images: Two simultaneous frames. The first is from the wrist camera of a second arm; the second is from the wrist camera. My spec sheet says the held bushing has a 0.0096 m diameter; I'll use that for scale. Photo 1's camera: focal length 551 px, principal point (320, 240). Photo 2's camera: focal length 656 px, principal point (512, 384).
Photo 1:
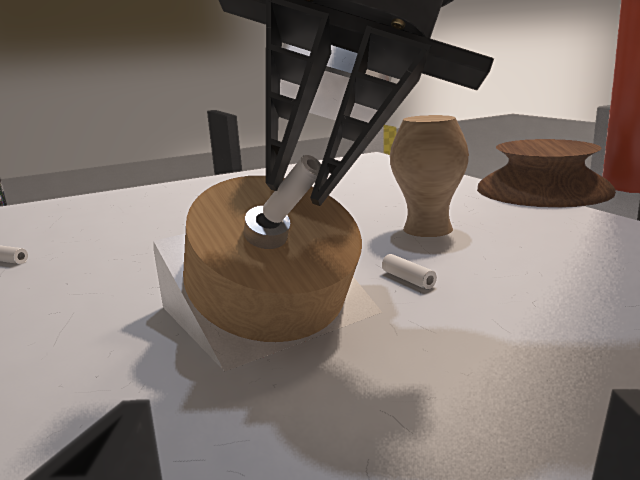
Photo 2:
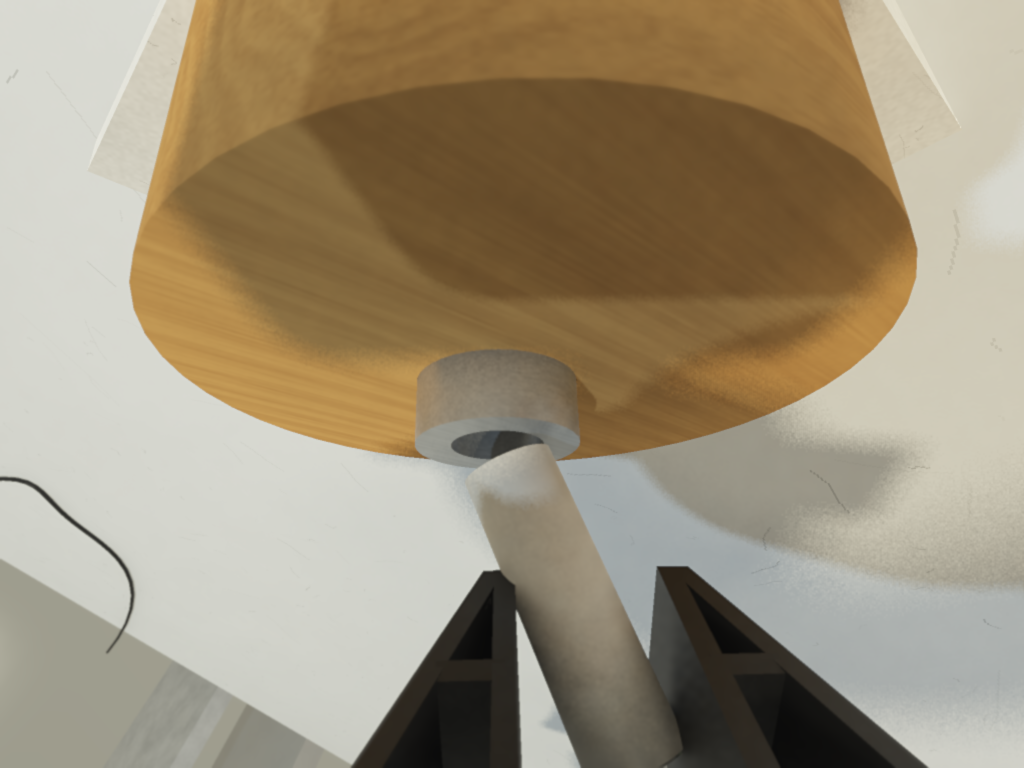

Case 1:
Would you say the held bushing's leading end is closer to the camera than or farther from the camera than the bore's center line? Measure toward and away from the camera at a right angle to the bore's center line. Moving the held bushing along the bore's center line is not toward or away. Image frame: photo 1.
farther
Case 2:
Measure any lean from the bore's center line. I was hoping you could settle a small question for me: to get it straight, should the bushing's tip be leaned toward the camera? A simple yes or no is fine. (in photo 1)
Yes
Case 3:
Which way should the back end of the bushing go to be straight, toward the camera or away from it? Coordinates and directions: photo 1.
Away from the camera, by 5.6°.
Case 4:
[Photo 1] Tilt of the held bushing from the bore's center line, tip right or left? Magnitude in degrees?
21.2° left
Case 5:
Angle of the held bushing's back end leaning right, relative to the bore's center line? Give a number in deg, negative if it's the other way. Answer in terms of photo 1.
21.2
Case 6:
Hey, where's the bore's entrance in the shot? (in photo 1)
(268, 220)
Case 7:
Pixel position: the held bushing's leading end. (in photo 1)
(273, 212)
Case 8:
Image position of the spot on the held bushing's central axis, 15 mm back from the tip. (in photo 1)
(291, 189)
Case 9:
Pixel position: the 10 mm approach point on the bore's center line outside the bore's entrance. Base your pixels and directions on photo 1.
(271, 200)
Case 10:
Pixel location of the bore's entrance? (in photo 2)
(497, 445)
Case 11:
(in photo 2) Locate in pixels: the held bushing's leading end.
(507, 465)
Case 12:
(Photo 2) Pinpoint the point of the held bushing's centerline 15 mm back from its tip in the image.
(567, 604)
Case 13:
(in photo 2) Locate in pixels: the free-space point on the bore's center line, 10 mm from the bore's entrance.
(498, 538)
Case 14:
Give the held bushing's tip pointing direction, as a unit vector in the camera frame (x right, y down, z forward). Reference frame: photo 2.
[-0.39, -0.85, 0.36]
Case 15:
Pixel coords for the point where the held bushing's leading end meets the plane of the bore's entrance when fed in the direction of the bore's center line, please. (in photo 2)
(506, 440)
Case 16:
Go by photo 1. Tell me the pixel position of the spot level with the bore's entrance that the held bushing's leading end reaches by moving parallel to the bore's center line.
(272, 218)
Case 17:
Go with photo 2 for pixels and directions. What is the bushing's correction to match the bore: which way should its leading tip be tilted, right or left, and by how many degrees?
Right, 21.9 degrees
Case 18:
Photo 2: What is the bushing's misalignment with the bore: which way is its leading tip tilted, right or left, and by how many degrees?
Left, 21.9 degrees
